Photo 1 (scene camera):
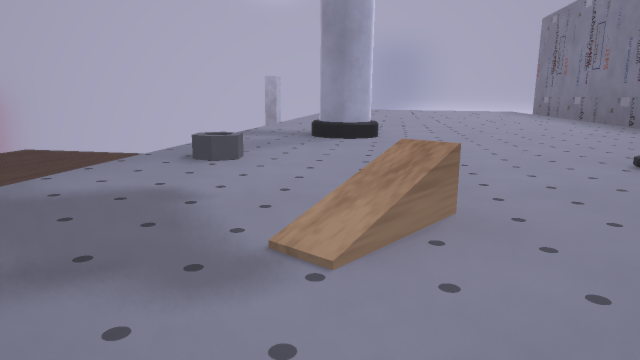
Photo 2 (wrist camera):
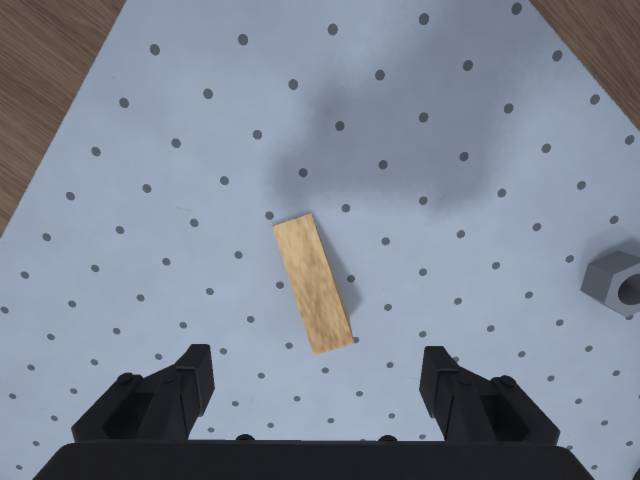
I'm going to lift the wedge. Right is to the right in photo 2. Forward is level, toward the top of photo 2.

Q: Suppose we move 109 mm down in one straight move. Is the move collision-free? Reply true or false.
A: false

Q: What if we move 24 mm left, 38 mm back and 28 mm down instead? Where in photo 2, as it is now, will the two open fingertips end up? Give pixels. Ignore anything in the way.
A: [193, 388] and [353, 389]

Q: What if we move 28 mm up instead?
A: [183, 426] and [449, 428]

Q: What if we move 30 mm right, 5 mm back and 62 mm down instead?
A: [295, 305] and [434, 306]

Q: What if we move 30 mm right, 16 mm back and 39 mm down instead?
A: [292, 341] and [447, 343]
